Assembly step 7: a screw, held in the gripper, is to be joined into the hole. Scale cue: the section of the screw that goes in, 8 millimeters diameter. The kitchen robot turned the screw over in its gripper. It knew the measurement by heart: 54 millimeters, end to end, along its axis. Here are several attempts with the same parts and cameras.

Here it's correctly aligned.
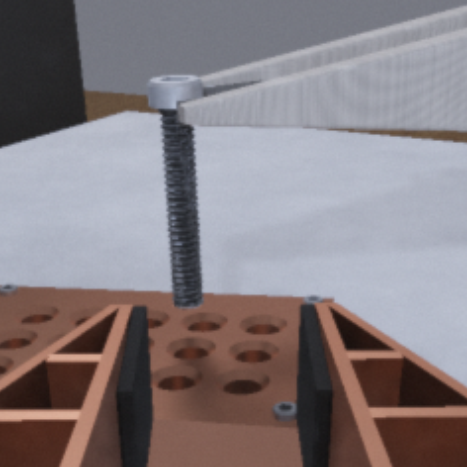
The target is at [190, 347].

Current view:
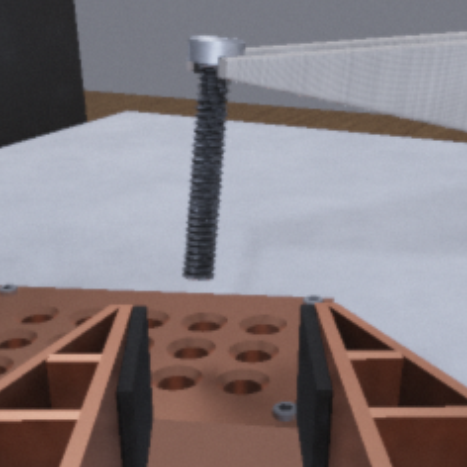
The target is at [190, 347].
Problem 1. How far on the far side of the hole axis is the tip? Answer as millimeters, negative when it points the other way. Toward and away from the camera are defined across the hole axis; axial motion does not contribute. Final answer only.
-5.2
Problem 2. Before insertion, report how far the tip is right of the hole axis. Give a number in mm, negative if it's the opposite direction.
2.8
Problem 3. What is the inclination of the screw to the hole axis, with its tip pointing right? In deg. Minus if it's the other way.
-8
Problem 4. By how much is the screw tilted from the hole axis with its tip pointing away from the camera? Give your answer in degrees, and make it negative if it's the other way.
-6
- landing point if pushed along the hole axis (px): [202, 356]
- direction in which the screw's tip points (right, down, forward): [-0.08, 0.93, 0.37]

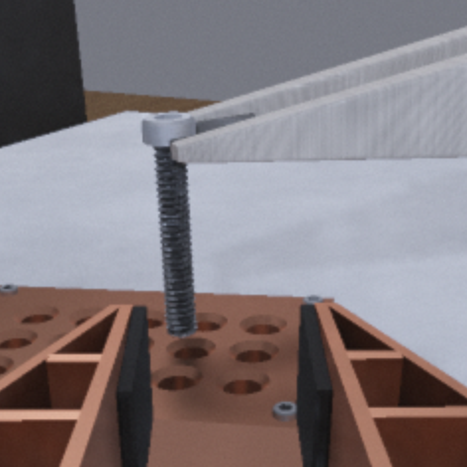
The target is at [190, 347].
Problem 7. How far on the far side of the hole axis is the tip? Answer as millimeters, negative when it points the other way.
1.7
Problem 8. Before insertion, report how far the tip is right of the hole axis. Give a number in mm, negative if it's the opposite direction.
-2.1
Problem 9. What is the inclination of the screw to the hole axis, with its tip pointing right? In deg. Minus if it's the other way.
0
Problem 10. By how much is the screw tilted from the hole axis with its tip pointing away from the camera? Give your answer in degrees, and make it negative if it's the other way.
0
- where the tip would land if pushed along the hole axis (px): [182, 345]
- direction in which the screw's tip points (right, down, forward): [0.04, 0.89, 0.46]

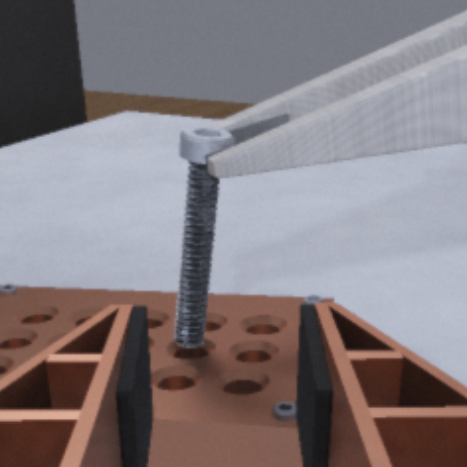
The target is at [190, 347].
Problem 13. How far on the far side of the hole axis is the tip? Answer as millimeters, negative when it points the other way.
1.7
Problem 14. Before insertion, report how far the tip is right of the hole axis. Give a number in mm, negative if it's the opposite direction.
-0.4
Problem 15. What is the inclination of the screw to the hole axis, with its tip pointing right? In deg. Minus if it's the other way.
-8
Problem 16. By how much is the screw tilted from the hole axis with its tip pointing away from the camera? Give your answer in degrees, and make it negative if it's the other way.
3
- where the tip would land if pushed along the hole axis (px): [189, 345]
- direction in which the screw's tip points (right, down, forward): [-0.09, 0.86, 0.50]

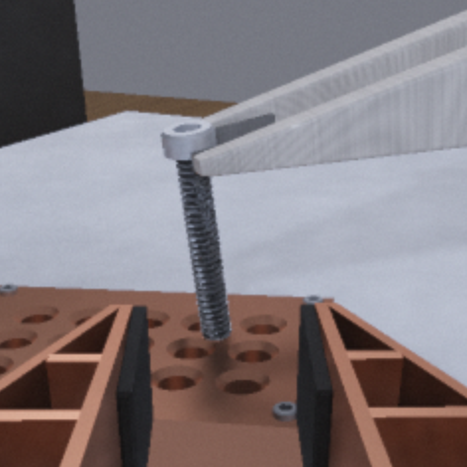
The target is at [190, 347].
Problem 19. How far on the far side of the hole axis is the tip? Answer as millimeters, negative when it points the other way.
2.5
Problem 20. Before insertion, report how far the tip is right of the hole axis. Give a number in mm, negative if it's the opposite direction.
7.0
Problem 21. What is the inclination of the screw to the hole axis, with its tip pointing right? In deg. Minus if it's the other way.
5
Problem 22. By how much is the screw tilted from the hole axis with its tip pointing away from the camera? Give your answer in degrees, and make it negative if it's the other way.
4
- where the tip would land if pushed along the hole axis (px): [217, 342]
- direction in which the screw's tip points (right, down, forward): [0.13, 0.84, 0.52]

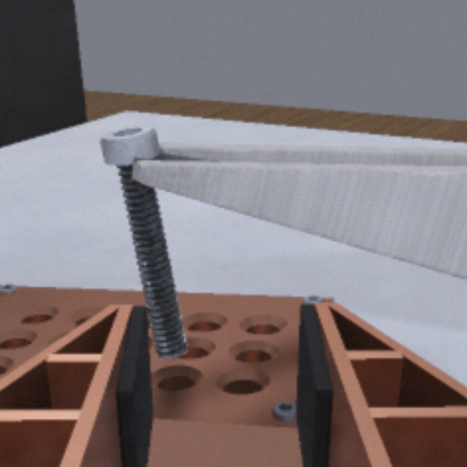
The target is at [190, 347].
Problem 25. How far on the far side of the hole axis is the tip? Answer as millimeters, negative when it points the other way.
-10.0
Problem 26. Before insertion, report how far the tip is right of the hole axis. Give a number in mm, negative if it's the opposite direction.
-4.7
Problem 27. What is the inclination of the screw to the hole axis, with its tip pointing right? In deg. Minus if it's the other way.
7
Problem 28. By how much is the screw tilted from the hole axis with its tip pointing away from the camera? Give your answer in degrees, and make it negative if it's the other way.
1
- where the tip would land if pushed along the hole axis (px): [173, 366]
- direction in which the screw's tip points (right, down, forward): [0.16, 0.87, 0.47]

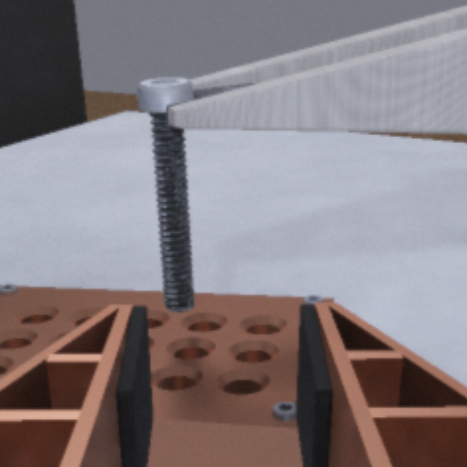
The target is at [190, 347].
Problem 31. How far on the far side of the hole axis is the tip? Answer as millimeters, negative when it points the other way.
-1.0
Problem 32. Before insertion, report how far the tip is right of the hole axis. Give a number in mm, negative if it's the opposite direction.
-2.2
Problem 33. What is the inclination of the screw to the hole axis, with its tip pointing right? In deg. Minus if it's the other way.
0
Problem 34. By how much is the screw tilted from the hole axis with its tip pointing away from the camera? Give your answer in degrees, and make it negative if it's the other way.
0
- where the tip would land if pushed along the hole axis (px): [182, 350]
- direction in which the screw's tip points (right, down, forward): [0.04, 0.89, 0.46]

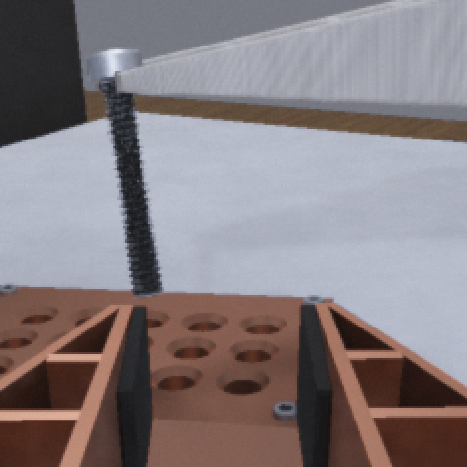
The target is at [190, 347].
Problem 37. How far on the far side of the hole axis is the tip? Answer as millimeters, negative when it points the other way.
-10.6
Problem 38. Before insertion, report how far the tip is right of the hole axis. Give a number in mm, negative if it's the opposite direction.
-9.5
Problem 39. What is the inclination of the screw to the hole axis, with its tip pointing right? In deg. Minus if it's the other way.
4
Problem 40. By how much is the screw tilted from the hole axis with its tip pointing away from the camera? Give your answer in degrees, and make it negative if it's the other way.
-13
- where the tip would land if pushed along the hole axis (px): [154, 369]
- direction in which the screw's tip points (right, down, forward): [0.13, 0.96, 0.24]
